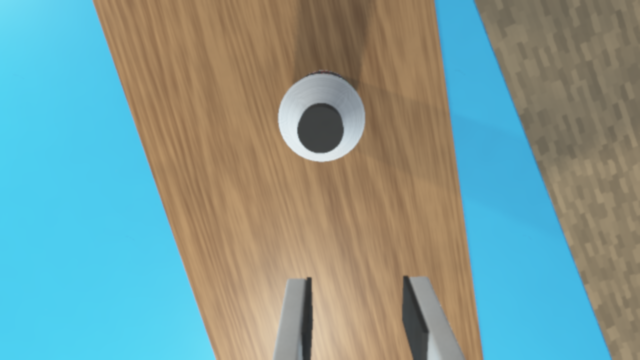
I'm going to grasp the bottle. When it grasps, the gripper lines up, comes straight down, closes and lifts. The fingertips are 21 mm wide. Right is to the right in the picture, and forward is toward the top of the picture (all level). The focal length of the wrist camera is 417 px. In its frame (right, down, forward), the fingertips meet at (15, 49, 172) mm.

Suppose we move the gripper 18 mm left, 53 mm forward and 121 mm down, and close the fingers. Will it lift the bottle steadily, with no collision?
Yes
